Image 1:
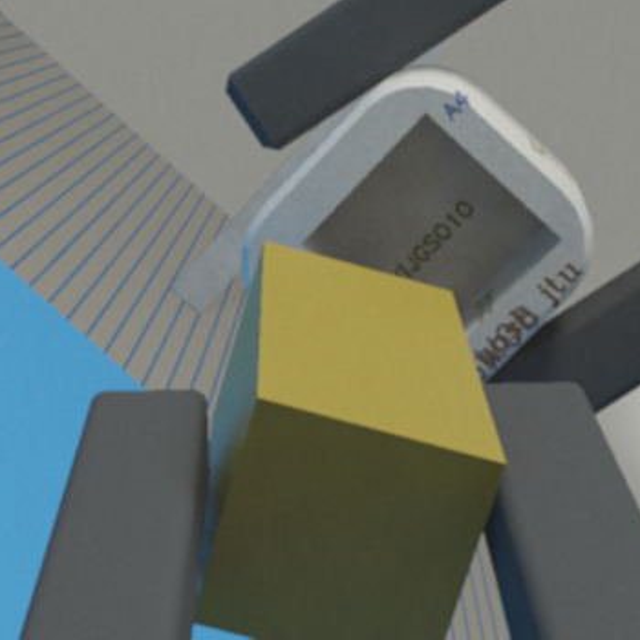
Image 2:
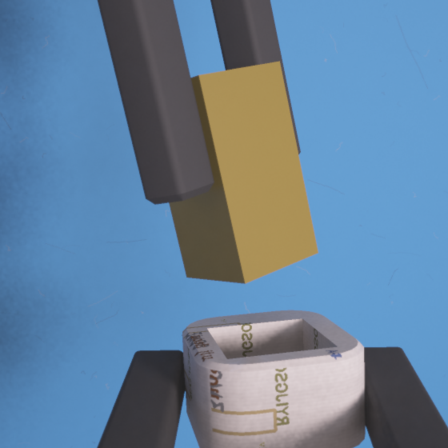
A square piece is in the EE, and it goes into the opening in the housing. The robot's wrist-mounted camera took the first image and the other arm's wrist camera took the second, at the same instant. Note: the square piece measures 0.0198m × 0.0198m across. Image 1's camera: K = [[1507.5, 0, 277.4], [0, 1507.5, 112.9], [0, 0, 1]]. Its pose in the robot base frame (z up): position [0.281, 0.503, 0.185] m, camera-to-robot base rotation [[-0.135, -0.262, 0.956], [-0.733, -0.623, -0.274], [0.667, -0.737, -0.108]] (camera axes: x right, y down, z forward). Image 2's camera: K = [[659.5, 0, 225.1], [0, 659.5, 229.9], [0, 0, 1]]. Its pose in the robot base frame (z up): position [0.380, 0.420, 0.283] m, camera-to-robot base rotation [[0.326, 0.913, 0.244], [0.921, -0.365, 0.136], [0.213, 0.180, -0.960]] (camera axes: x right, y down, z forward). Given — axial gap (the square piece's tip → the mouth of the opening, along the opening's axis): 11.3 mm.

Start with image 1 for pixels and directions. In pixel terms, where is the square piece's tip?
[330, 354]
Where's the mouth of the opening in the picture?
[430, 241]
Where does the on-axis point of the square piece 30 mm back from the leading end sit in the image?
[341, 491]
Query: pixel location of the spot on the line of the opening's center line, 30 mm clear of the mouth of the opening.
[418, 306]
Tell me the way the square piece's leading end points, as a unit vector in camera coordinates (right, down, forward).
[0.00, -0.22, 0.97]
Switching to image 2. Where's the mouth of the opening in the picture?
[268, 337]
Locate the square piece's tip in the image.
[251, 265]
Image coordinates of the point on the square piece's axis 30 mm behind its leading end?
[219, 121]
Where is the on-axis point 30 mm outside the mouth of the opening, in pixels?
[262, 177]
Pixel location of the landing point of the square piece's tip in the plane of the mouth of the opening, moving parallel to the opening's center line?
[253, 318]
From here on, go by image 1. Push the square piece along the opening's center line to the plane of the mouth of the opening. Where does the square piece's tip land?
[341, 326]
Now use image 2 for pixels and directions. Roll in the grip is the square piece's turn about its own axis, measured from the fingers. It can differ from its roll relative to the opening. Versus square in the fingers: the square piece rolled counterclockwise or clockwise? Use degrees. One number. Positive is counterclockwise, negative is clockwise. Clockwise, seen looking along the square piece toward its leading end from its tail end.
-17
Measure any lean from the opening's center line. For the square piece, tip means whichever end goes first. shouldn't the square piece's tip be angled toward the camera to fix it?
yes
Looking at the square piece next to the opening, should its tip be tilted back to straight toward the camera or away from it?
Its tip should be tilted back toward the camera.
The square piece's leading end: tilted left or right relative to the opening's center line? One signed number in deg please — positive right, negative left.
+10
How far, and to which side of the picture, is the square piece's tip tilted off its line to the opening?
10° to the right
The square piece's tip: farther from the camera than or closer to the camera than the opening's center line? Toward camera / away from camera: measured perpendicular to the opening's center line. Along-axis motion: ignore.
Farther
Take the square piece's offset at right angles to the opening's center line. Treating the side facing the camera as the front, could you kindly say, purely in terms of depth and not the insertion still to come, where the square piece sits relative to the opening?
Behind it
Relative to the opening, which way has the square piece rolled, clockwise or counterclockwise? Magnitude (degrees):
Counterclockwise, 26 degrees
